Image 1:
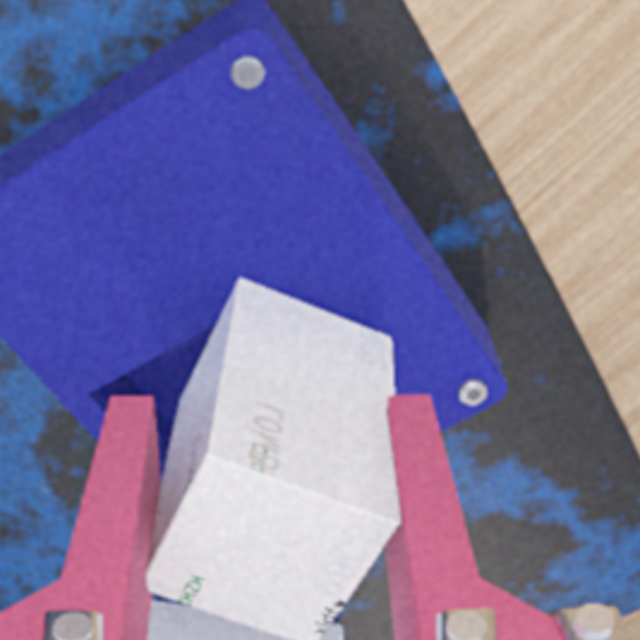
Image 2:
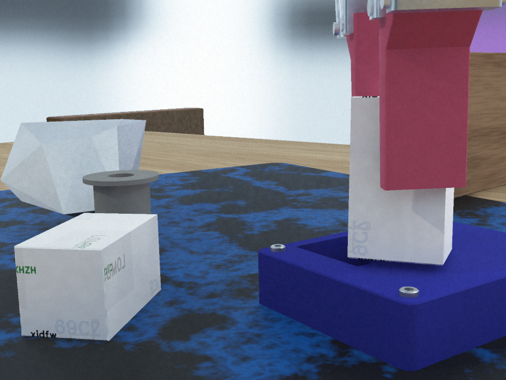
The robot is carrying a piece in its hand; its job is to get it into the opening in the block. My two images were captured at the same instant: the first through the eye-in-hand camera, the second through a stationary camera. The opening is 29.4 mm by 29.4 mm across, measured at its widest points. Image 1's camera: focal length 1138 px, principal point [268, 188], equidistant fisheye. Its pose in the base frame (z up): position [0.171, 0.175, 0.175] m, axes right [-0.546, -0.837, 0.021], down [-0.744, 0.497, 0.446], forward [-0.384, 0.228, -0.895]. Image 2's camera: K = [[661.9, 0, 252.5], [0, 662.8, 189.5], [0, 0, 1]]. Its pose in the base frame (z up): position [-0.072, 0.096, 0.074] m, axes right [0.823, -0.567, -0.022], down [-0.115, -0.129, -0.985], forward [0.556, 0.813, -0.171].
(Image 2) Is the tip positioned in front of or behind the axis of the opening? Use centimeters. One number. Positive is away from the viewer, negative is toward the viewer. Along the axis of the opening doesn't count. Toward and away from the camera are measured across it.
-1.09
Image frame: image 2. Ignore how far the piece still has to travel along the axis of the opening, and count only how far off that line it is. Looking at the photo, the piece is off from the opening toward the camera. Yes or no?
Yes
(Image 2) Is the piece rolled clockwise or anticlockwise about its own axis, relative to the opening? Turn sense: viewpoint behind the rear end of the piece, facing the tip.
anticlockwise
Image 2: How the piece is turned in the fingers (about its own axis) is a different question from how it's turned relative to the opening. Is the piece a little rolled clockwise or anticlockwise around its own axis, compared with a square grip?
clockwise
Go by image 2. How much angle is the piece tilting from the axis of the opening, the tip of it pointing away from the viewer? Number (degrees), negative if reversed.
-5
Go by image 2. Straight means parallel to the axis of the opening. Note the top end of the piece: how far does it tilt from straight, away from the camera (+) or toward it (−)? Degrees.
5°
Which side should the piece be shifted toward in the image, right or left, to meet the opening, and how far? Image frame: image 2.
Left, 13.1 mm
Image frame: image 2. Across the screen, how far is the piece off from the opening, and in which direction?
13.1 mm to the right
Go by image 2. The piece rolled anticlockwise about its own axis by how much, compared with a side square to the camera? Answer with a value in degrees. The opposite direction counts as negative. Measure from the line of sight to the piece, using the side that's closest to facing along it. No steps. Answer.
-9
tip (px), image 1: [283, 369]
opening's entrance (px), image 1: [205, 413]
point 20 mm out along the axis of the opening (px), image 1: [202, 489]
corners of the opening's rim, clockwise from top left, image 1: [87, 394], [228, 316], [321, 431], [186, 499]
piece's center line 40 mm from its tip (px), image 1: [267, 526]
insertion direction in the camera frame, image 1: [-0.02, -0.45, 0.89]
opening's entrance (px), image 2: [359, 248]
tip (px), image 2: [401, 254]
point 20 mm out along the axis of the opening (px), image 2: [359, 187]
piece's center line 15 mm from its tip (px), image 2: [403, 205]
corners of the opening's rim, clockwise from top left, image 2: [295, 246], [360, 233], [425, 249], [357, 266]
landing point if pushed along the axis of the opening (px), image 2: [401, 258]
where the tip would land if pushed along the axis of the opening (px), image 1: [283, 364]
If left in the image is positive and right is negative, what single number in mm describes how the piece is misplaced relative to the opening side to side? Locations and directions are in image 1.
-13.3 mm
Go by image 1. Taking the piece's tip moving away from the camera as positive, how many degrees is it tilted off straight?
2°
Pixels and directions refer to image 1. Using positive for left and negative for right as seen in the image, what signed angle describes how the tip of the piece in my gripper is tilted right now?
-5°
